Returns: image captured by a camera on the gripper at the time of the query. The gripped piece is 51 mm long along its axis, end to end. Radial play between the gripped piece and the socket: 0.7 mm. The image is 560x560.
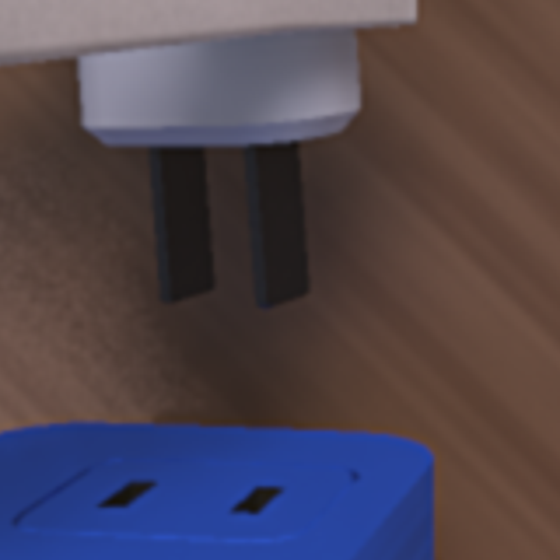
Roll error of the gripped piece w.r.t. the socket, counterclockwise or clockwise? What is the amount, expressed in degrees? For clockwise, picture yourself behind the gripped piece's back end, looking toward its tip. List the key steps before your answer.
Across its tip, its midline runs from [182, 297] to [289, 302]
Matched to the socket, that would run from [167, 303] to [303, 296]
So it's rolled about 22° clockwise
Final answer: 22 degrees clockwise
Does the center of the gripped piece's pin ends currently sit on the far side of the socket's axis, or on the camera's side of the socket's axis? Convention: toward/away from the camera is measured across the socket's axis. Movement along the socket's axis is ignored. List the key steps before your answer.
Tip at [235, 299], socket at [192, 497]
Gap along the axis ≈ 16.4 mm
Pushed straight in, it lands at [235, 463]
Its miss has a component of 30.0 px away from the camera
Scale that way ≈ 3.11 px/mm
Offset = 30.0 / 3.11 = 9.6 mm
Final answer: Far side
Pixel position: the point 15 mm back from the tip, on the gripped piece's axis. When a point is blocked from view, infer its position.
[223, 150]
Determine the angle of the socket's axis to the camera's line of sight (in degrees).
73
